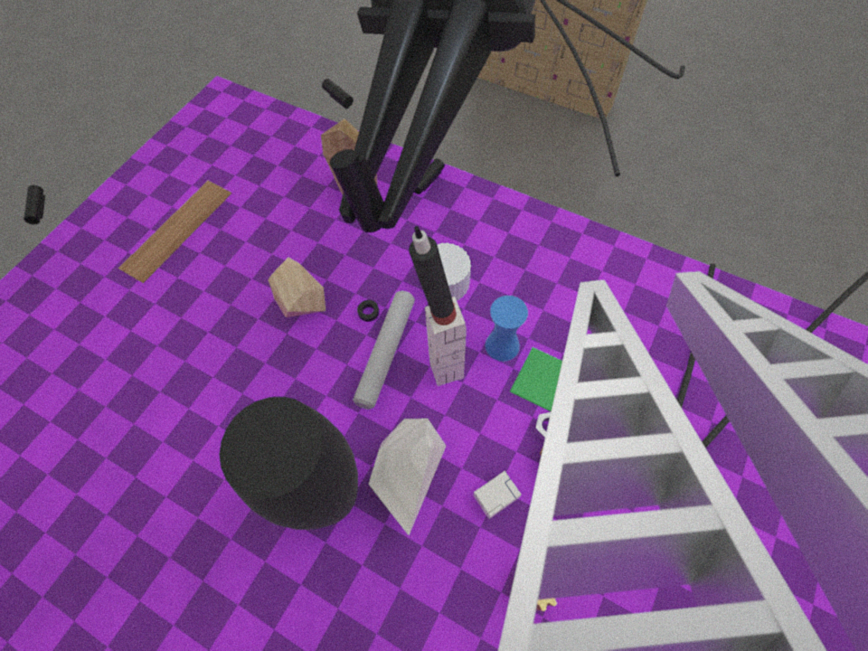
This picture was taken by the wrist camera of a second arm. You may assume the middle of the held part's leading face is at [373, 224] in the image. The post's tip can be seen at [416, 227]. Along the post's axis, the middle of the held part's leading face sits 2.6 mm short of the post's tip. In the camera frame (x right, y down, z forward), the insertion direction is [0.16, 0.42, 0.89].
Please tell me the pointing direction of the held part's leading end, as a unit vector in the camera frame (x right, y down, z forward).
[0.24, 0.57, 0.79]
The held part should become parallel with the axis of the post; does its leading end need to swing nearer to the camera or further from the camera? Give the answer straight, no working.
Further
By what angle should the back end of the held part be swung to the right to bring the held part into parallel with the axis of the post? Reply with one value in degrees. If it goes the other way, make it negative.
1
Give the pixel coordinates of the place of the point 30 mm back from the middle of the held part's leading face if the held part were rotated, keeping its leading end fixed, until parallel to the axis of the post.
[352, 177]
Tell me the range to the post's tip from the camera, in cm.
22.9 cm
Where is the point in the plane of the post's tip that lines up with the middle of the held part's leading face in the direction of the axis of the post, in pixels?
[375, 227]
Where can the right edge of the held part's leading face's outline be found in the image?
[385, 219]
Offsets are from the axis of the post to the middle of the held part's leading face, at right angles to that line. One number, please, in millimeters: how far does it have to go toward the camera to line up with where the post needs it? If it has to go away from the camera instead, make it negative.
+8.0 mm
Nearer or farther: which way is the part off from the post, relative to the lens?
Farther
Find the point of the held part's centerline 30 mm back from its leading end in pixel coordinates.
[347, 167]
